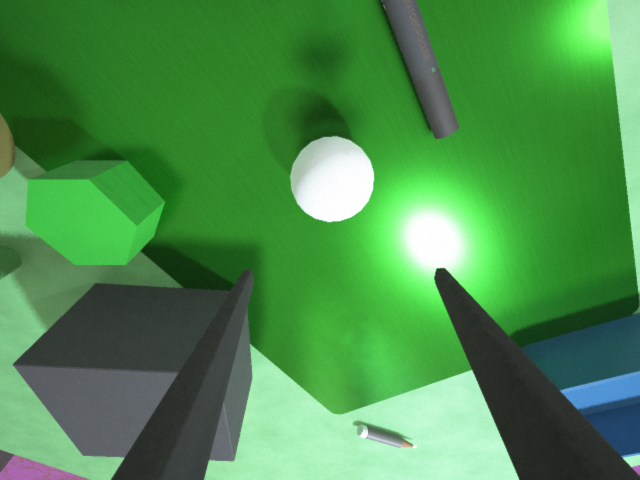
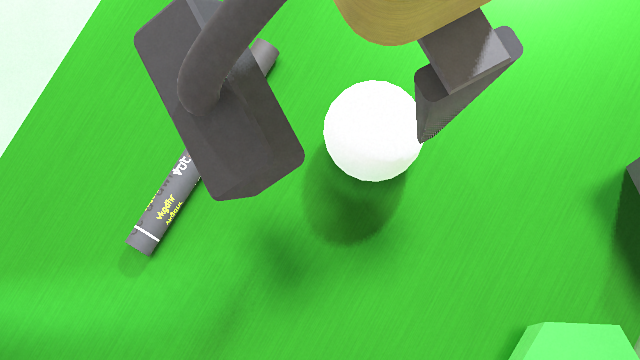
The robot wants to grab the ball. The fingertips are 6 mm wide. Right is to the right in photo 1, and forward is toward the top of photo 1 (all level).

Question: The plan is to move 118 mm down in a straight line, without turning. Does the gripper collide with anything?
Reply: No
